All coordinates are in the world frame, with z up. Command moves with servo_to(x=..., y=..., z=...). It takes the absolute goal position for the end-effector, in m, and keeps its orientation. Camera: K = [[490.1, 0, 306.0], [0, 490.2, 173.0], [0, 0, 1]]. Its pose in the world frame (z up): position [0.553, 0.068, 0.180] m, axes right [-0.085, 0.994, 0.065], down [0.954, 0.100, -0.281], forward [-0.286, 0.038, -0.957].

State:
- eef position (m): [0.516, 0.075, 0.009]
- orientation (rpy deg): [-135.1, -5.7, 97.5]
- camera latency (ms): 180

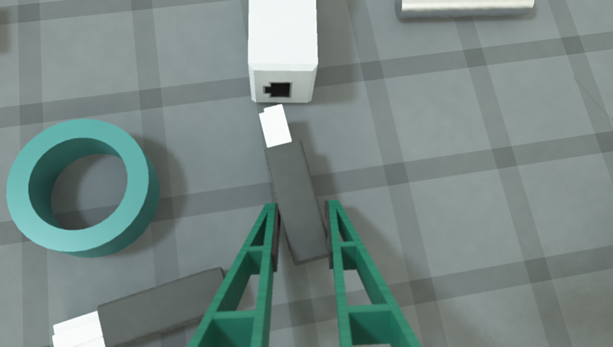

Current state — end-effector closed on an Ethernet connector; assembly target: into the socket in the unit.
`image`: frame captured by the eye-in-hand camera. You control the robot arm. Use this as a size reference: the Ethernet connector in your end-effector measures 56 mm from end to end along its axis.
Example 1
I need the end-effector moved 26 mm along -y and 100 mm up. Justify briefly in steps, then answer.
Now at [0.516, 0.075, 0.009]
Move by [0.000, -0.026, 0.100]
x: 0.516 + 0.000 = 0.516
y: 0.075 - 0.026 = 0.049
z: 0.009 + 0.100 = 0.109
Final answer: servo_to(x=0.516, y=0.049, z=0.109)

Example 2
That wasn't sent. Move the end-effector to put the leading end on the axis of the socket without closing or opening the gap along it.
servo_to(x=0.516, y=0.077, z=0.011)

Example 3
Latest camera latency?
180 ms
